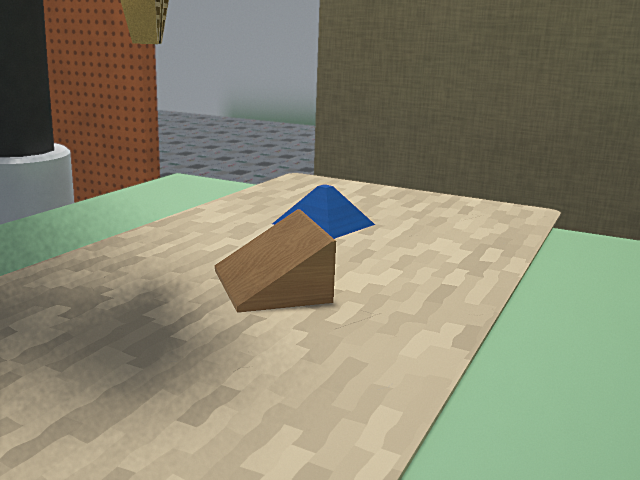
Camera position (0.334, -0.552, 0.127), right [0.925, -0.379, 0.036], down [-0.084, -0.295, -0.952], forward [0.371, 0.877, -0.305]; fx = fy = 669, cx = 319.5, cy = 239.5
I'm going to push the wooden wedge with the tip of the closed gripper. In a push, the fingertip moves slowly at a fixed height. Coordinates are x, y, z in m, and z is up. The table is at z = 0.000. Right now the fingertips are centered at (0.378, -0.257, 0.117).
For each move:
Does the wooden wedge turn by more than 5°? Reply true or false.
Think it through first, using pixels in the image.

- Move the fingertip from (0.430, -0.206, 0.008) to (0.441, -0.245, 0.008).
Center of mass: (283, 264)
Path: (237, 243) to (277, 264)
Looking along the push, its line passes 0.001 m left of the center of mass.
That leaves almost no lever to turn it.
Answer: false
